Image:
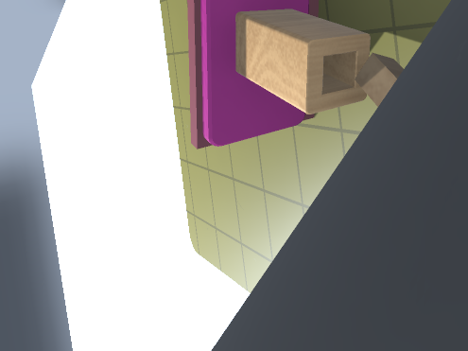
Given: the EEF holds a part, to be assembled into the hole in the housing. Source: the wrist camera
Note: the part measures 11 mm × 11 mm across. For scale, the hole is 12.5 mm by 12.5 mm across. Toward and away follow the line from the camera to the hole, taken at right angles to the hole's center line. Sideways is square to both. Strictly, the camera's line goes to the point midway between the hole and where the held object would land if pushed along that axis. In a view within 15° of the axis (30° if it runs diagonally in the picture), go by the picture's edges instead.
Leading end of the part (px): (374, 68)
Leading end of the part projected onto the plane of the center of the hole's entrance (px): (367, 65)
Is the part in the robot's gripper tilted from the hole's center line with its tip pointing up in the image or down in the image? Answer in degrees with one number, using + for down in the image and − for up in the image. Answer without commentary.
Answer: -19.7
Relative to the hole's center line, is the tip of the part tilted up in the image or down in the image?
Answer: Up
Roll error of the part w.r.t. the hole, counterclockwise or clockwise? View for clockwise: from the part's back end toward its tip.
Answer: Clockwise
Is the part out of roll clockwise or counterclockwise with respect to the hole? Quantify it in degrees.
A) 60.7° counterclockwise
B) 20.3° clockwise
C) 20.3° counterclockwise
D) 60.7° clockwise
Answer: B
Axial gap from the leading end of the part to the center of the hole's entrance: 3.6 mm
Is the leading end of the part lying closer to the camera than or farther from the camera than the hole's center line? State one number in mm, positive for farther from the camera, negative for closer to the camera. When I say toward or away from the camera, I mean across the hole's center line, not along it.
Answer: +9.6
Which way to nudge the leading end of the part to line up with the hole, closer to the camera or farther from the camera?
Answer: Closer
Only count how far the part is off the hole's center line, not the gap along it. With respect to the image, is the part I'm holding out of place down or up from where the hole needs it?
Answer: up
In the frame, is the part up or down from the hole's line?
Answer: It's up from the line in the frame.
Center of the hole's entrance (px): (340, 72)
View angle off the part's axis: 52.0°
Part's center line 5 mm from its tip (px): (382, 77)
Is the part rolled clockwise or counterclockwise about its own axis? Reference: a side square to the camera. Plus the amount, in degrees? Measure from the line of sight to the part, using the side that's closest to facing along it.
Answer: 22.1° counterclockwise
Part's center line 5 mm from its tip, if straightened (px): (383, 72)
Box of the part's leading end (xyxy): [354, 52, 393, 83]
